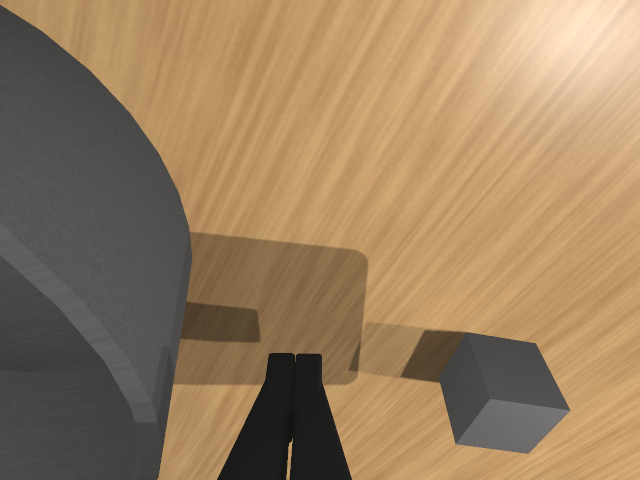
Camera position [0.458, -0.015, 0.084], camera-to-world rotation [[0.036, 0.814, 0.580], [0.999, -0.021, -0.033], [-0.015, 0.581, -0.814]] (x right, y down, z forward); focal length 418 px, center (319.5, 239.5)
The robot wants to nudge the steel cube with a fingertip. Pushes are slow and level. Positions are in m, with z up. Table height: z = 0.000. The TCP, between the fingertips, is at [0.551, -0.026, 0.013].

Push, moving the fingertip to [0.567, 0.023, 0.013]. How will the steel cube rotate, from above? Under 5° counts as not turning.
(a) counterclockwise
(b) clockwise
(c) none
a

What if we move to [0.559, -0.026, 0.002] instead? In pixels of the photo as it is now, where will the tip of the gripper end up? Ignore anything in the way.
[300, 353]

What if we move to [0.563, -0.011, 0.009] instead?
[350, 381]

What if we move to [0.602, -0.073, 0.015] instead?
[168, 472]
